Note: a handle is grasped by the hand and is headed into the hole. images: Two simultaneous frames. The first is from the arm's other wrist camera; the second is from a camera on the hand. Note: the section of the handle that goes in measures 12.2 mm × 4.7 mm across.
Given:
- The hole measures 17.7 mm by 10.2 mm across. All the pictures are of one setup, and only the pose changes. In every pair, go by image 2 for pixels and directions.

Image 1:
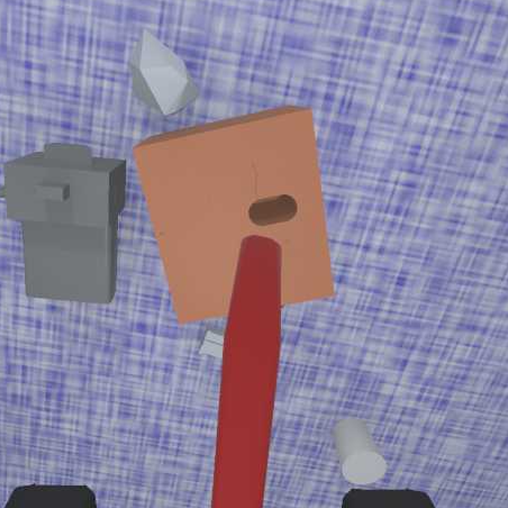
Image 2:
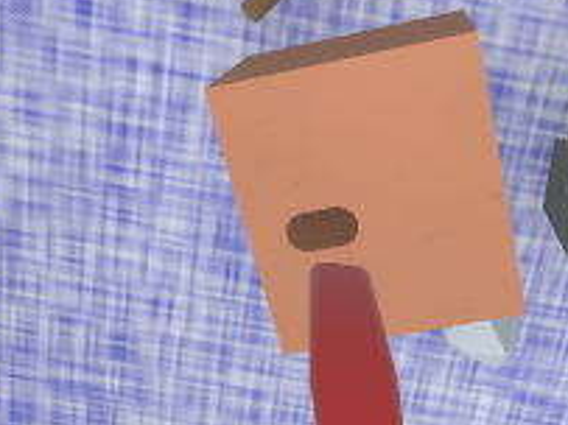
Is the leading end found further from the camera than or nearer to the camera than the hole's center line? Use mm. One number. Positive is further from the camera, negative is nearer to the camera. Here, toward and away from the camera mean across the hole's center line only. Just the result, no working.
-4.1
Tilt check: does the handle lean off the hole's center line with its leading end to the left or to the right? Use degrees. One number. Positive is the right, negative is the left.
-5
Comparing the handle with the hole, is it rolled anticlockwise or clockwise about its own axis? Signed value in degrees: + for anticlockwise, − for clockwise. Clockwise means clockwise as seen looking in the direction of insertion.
-22
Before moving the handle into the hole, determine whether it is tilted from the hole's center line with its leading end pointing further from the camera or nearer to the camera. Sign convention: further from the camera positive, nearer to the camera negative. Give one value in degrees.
10
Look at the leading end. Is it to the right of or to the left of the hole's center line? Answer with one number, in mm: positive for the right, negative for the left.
5.8
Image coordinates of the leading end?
(339, 270)
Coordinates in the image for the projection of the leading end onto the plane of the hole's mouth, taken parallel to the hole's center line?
(349, 220)
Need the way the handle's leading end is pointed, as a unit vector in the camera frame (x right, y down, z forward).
[-0.10, -0.18, 0.98]
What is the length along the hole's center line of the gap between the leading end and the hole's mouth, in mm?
26.8 mm

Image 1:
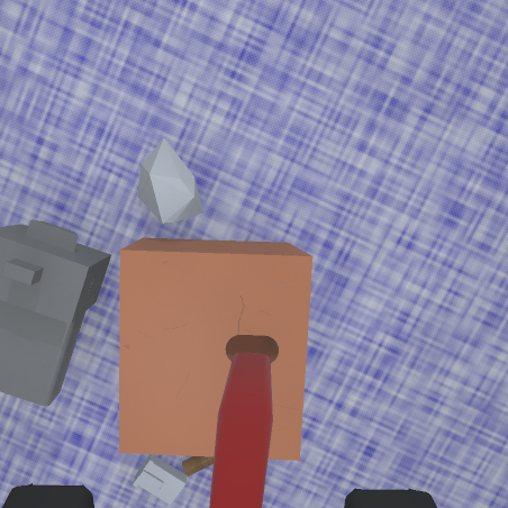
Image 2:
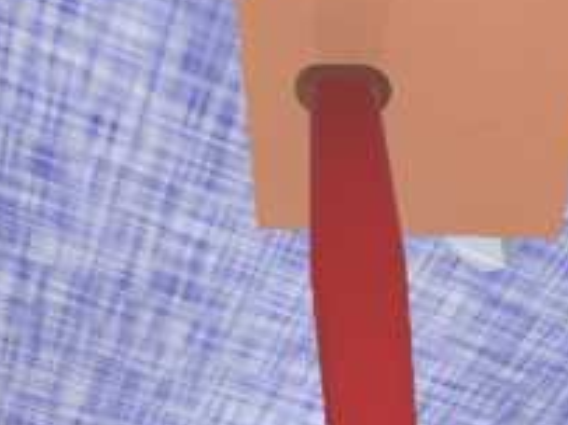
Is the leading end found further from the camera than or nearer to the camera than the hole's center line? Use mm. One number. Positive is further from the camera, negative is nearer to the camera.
-2.2
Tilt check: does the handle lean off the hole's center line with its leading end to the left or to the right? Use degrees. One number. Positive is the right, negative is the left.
-8
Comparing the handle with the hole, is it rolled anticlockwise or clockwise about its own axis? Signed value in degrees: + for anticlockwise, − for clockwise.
-1
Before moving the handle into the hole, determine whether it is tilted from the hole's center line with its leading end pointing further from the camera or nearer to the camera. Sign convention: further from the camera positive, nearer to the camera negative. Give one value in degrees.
-3
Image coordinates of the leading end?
(342, 80)
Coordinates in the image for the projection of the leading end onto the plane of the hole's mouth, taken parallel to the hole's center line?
(343, 79)
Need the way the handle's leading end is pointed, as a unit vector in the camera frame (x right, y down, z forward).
[-0.09, -0.59, 0.80]
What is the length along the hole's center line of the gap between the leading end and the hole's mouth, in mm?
0.6 mm
